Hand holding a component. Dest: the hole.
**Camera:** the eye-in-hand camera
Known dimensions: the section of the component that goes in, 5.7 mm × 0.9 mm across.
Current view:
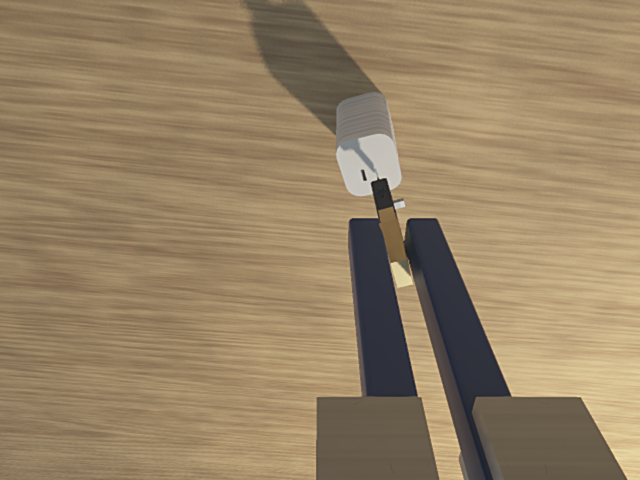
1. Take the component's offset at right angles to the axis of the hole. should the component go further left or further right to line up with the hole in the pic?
further left

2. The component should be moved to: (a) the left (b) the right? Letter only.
a

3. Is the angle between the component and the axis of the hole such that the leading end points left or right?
Left

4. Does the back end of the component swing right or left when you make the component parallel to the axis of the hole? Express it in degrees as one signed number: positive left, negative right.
+4

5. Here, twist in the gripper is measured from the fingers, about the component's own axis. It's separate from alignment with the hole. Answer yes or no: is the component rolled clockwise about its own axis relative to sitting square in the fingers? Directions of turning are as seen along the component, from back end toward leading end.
No

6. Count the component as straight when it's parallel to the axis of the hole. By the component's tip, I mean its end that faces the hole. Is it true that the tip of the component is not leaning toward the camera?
Yes

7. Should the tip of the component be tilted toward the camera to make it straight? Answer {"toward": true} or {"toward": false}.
{"toward": true}

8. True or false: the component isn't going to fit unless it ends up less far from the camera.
False

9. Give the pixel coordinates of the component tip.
x=376, y=173

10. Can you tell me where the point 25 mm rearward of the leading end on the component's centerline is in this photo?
x=385, y=207

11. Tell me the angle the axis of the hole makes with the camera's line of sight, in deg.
36

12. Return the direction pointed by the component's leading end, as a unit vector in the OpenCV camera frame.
[-0.04, -0.65, 0.76]

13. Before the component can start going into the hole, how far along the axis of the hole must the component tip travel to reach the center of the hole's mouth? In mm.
1.7 mm

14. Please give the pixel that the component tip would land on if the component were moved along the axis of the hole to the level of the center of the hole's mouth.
x=376, y=171
